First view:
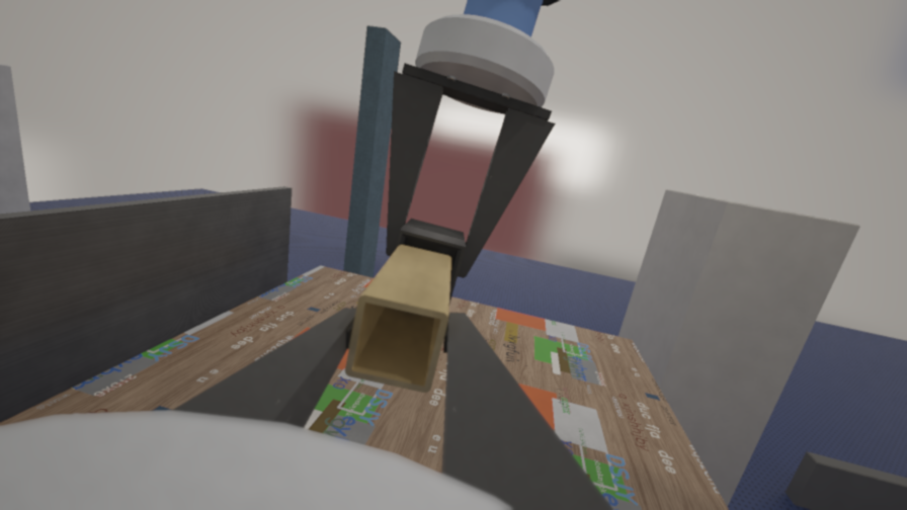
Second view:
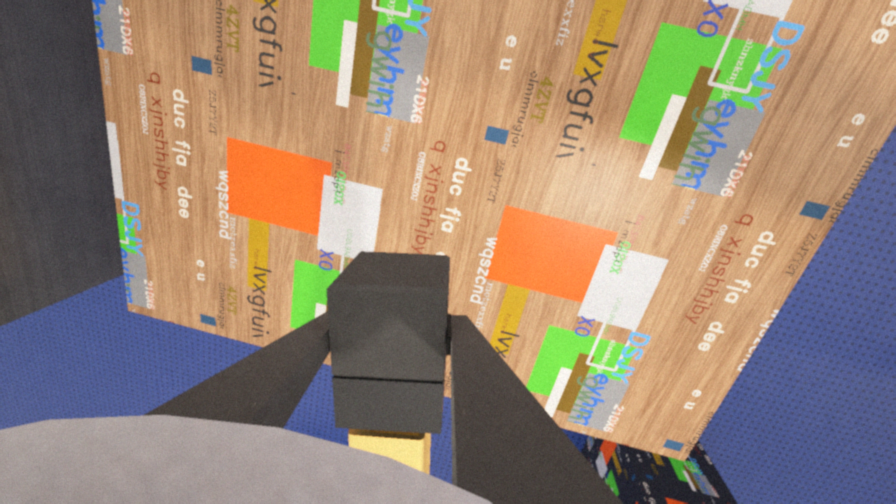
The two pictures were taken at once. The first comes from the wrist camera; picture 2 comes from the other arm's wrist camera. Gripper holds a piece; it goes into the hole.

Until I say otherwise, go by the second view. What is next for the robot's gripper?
Shift the piece 2 mm right and 2 mm closer to the camera. Then guide it straight in.

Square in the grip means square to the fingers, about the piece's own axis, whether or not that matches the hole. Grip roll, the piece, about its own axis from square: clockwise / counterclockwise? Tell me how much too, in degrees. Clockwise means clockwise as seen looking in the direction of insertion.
clockwise, 11°

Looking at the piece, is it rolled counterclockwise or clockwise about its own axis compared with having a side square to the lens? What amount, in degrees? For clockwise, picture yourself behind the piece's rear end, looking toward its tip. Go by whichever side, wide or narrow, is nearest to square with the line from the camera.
counterclockwise, 12°
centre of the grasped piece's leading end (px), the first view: [419, 276]
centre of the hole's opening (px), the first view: [424, 270]
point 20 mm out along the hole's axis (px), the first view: [421, 279]
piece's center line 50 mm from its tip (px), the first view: [408, 308]
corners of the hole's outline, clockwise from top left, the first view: [404, 237], [457, 251], [444, 301], [392, 288]
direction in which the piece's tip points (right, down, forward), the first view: [0.00, -0.22, 0.98]
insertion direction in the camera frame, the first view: [0.00, -0.22, 0.98]
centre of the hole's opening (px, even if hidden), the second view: [396, 395]
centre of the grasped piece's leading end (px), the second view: [393, 410]
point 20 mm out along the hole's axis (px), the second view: [397, 435]
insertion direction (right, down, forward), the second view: [0.04, -0.96, -0.29]
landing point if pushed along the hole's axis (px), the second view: [393, 392]
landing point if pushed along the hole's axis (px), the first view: [420, 271]
